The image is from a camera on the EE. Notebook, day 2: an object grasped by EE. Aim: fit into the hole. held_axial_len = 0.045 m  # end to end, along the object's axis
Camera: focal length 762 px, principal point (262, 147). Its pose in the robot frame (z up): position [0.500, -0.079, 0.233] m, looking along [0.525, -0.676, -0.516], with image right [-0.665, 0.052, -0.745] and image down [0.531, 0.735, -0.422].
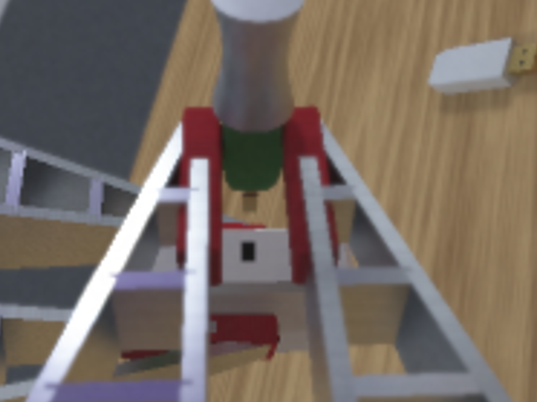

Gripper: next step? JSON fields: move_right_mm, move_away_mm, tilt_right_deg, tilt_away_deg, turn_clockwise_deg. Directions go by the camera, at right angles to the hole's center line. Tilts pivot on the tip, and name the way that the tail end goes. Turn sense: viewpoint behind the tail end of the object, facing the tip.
{"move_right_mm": 0.0, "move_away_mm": -0.1, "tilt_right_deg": 0, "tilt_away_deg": 0, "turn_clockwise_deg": 0}

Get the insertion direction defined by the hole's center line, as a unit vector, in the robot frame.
[0.77, 0.00, -0.64]

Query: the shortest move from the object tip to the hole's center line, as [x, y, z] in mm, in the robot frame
[0.0, 0.1, 0.0]

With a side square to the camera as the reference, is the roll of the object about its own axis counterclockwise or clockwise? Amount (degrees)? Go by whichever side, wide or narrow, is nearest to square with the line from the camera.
Unclear from this view: probably between 22 degrees clockwise and 14 degrees counterclockwise. I'd look again from closer, or from another side.

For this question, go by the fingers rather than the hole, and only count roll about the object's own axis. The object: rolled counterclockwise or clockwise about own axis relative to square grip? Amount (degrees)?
Hard to tell from this view: somewhere between 31 degrees clockwise and 6 degrees counterclockwise. A closer look or another angle would help.
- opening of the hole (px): (248, 251)
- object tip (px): (249, 202)
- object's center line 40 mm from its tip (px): (256, 18)
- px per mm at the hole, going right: 5.4
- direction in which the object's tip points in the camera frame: [-0.04, 0.67, 0.74]
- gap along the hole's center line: 14.3 mm
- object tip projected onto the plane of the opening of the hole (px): (248, 251)
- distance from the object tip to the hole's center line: 0.1 mm
